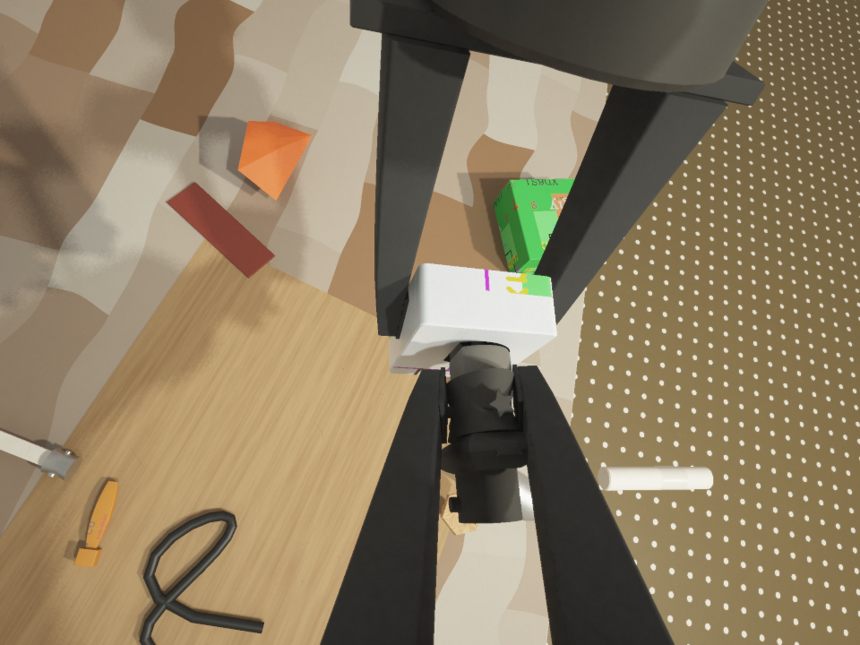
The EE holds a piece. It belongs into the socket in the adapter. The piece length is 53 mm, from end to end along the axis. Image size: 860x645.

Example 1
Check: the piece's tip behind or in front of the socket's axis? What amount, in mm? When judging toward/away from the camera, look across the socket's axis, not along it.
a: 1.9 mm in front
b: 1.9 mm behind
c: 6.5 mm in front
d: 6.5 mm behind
c

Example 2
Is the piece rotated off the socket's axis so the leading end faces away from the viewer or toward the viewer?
Toward

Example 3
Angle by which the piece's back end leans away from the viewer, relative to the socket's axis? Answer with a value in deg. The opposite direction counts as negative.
3

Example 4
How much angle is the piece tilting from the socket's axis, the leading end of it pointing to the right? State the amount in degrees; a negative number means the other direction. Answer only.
-3

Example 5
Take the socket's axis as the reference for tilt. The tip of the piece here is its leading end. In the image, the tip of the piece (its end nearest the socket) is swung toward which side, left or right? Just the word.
left

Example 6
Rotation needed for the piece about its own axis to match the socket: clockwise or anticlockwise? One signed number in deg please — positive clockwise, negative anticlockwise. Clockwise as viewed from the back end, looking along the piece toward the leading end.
4

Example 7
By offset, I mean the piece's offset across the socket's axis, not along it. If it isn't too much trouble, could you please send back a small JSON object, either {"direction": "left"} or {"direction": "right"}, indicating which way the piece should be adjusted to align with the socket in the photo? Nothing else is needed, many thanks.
{"direction": "left"}

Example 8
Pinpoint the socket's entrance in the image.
(472, 353)

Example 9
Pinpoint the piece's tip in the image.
(474, 354)

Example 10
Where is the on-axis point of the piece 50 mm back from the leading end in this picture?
(489, 509)

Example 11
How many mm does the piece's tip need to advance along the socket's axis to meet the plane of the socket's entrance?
2.4 mm

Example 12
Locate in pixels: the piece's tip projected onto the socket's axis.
(472, 359)

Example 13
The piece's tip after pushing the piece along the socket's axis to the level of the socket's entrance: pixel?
(474, 347)
